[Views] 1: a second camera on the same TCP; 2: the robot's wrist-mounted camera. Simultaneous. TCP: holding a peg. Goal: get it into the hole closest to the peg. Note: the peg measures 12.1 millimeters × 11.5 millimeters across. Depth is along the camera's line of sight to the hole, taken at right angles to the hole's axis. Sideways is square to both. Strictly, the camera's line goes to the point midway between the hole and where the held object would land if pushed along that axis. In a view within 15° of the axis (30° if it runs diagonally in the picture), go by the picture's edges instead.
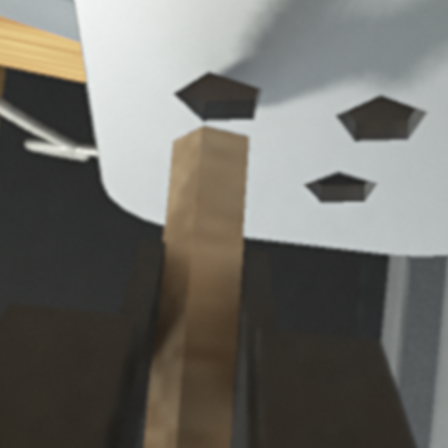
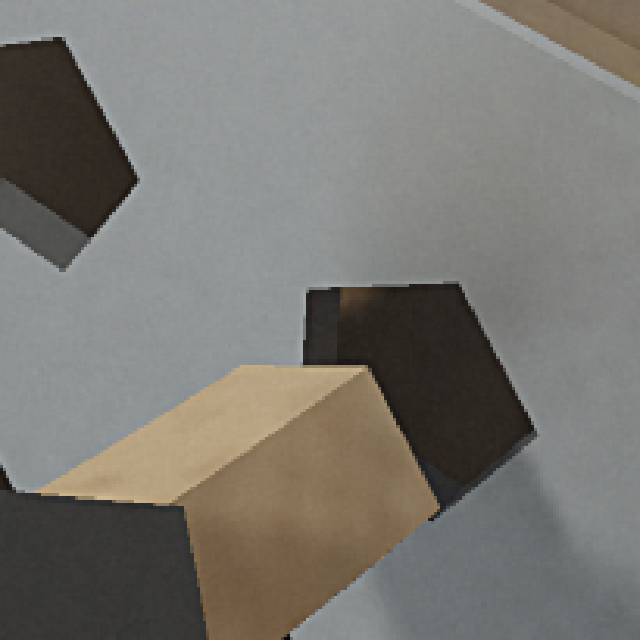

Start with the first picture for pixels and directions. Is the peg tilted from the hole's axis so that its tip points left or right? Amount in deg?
1.4° left

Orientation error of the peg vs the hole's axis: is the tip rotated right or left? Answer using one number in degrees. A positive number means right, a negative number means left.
-1.4

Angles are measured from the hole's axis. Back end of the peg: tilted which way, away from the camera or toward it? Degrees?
Away from the camera, 5.0°

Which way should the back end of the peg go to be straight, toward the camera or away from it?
Toward the camera, by 5.0°.

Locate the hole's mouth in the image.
(219, 99)

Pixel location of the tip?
(214, 141)

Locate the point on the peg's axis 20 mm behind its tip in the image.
(204, 268)

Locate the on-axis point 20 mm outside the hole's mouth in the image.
(207, 217)

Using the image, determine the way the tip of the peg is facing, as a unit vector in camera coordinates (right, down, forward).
[0.06, -0.97, 0.24]

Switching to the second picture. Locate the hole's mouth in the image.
(404, 395)

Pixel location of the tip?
(332, 460)

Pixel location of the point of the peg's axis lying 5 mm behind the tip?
(268, 507)

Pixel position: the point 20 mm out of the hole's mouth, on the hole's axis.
(179, 598)

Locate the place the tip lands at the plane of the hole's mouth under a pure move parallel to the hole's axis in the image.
(406, 392)

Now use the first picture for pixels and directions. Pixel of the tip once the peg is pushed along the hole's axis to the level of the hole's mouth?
(218, 99)
